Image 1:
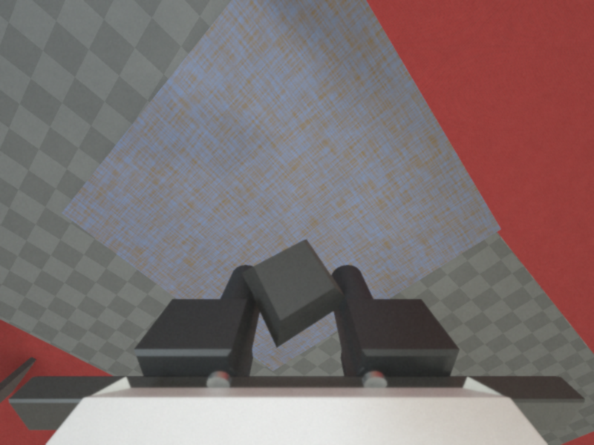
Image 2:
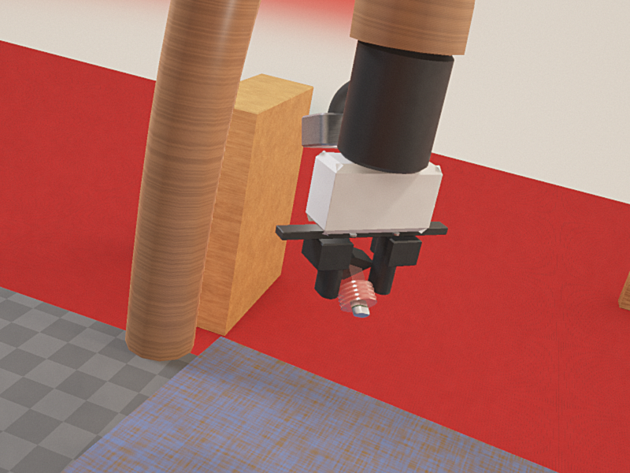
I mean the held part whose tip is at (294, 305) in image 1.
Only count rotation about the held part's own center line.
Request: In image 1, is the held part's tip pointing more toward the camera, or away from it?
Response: away
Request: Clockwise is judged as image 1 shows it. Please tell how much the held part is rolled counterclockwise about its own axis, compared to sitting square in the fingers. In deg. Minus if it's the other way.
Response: 30
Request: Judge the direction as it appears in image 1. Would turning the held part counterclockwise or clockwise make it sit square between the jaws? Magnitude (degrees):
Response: clockwise, 30 degrees
